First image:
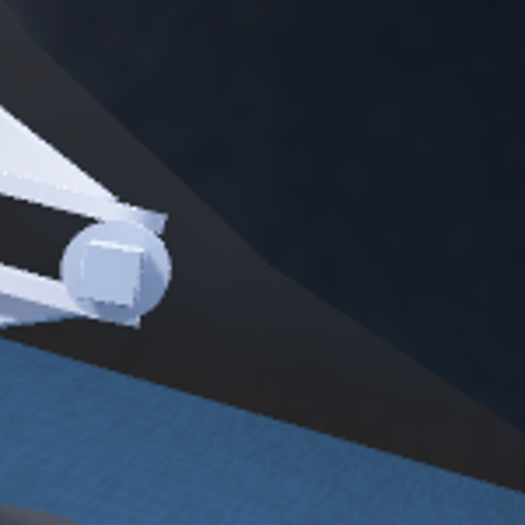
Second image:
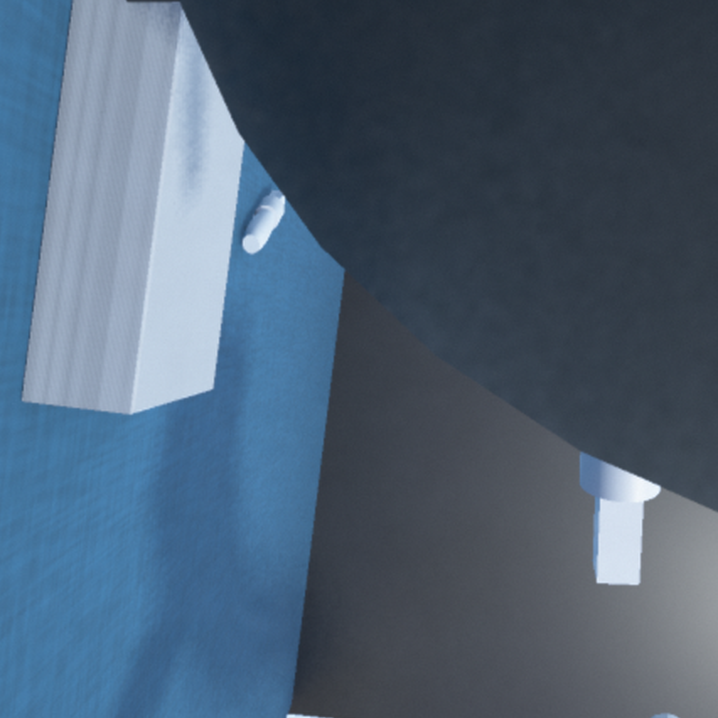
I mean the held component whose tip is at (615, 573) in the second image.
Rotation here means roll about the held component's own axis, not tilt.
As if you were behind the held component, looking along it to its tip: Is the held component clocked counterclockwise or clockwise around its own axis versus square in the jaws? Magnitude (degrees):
5° clockwise
